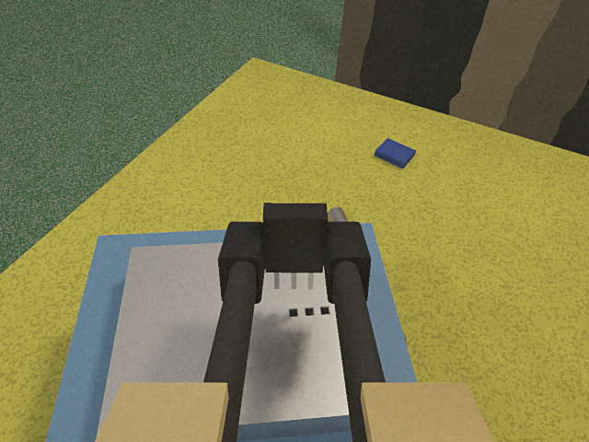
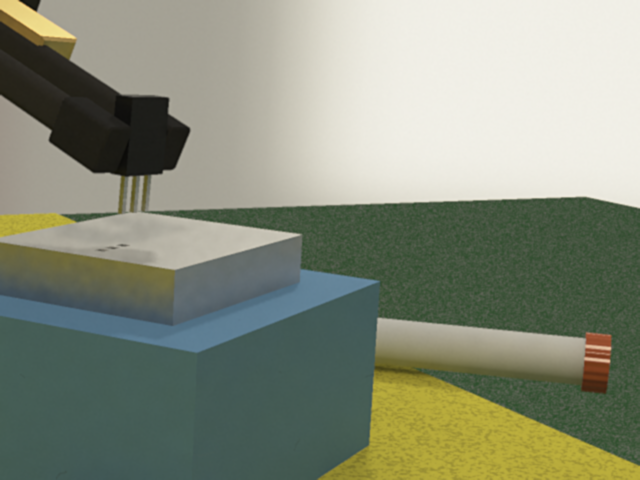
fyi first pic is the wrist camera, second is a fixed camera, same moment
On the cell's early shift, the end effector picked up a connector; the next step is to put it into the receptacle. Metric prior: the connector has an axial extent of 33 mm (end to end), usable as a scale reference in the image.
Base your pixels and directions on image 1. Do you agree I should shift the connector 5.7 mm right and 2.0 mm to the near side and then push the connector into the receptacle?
No. Tilt the connector's rear end 2° to the near side, pivoting on its tip. Turn it 6° counterclockwise, as seen from its rear end. Then make that move, and push it straight in.

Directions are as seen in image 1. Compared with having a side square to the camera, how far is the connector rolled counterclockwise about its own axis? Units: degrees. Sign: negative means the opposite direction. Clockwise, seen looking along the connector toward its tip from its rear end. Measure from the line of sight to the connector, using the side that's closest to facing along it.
+1
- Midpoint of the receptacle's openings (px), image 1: (309, 311)
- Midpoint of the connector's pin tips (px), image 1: (293, 287)
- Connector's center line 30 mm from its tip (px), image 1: (295, 219)
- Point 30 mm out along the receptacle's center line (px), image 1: (317, 254)
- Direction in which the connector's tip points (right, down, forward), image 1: [-0.01, 0.69, 0.72]
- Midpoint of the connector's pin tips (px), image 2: (133, 212)
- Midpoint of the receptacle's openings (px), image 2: (112, 247)
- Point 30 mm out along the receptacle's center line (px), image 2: (115, 141)
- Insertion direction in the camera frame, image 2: [-0.06, 0.98, 0.17]
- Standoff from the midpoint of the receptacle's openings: 9.9 mm
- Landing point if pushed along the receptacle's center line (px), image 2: (132, 246)
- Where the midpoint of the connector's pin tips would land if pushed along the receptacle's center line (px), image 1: (292, 304)

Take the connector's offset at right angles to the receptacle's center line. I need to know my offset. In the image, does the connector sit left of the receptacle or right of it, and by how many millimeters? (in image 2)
Right of it, 5.5 mm

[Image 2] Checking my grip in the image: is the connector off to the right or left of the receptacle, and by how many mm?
Right, 5.5 mm
